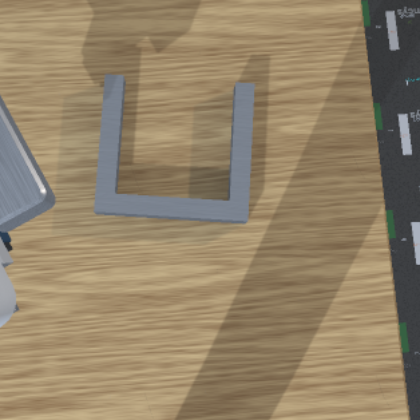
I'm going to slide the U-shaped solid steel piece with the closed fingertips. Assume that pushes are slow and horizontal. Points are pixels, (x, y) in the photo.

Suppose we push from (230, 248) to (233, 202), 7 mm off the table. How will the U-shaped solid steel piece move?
It slides, and turns counterclockwise by about 15° (seen from above).
